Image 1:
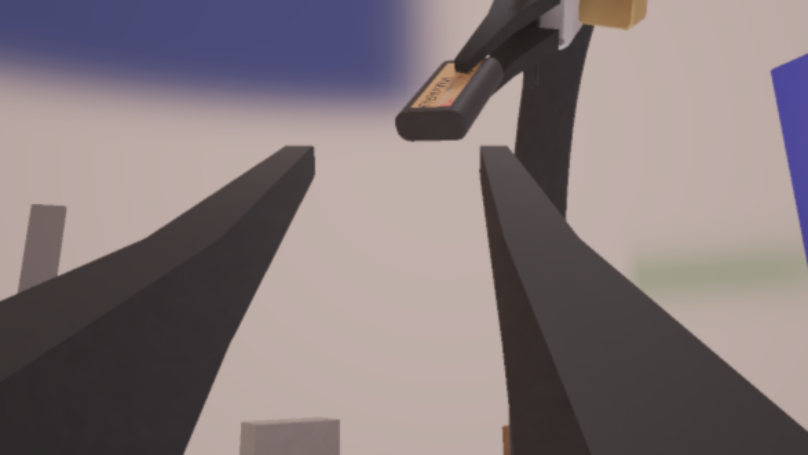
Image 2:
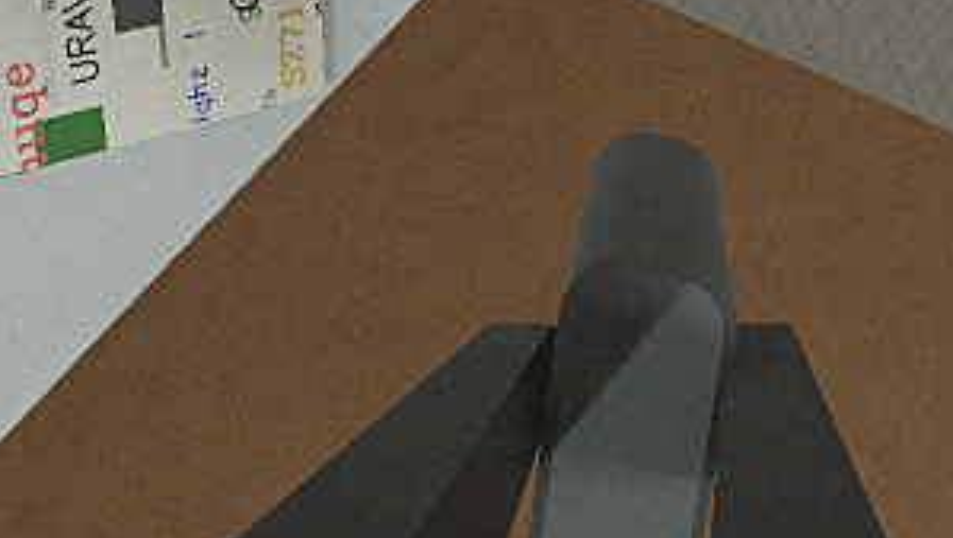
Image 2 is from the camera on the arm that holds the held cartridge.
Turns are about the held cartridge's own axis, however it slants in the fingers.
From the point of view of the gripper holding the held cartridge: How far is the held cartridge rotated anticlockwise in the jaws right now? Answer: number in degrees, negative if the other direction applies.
-9
